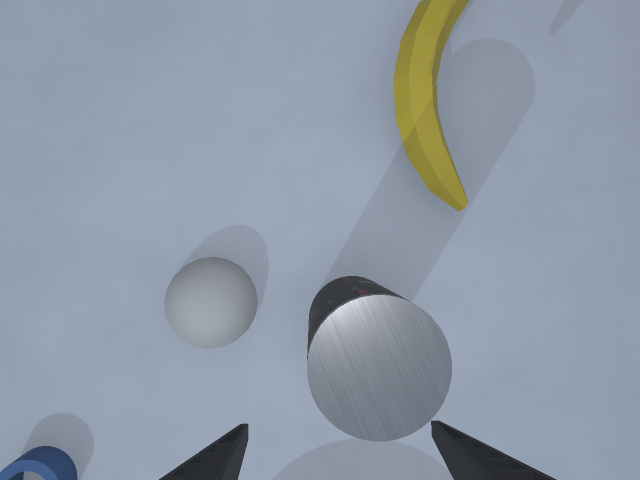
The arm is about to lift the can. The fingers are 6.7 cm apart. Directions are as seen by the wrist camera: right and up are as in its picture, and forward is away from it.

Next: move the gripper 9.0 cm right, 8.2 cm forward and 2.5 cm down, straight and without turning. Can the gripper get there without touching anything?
No.

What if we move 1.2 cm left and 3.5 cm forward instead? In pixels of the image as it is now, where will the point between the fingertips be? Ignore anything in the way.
(310, 392)

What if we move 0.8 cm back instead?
(341, 441)

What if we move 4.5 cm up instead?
(340, 305)

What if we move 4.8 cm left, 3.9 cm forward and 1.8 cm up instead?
(232, 351)
